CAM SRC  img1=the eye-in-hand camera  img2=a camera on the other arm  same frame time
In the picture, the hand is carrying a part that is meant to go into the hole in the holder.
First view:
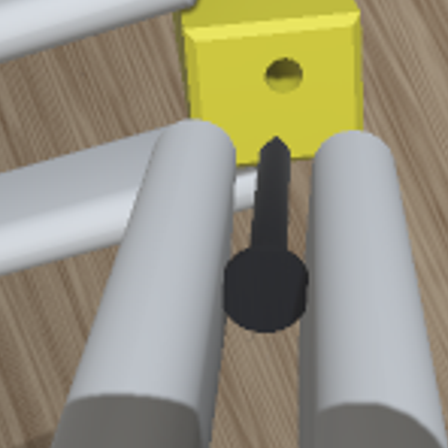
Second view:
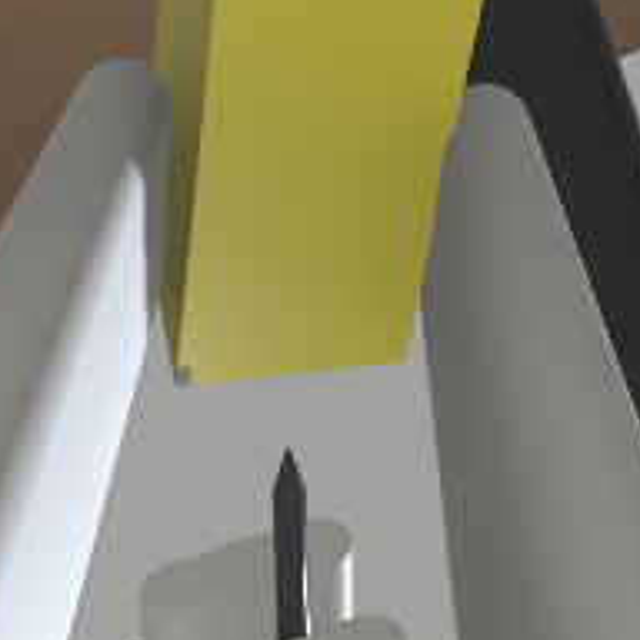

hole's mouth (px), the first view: x=284, y=75
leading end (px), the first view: x=276, y=138
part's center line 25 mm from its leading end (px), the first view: x=266, y=273
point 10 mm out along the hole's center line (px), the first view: x=299, y=118
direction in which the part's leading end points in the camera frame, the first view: [-0.02, -0.29, 0.96]
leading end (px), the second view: x=287, y=449
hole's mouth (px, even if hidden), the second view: x=294, y=285
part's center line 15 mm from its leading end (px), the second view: x=292, y=594
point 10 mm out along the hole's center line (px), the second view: x=279, y=382
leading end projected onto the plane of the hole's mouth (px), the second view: x=310, y=311
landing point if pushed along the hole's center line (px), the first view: x=256, y=73

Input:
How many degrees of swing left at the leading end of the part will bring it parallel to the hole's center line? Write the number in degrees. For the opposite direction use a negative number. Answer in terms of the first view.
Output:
7.3

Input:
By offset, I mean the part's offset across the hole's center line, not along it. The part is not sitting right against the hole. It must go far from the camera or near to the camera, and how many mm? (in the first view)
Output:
Far from the camera, by 1.2 mm.

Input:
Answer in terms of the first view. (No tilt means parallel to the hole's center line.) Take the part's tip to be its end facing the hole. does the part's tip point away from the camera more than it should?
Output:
yes

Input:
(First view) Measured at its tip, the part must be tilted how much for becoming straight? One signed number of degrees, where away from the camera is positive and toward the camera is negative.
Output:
-8.0°

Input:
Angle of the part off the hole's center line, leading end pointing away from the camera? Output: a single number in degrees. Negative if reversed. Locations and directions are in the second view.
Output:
6.5

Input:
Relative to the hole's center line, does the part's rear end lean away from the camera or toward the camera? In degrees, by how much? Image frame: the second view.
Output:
toward, 6.5°
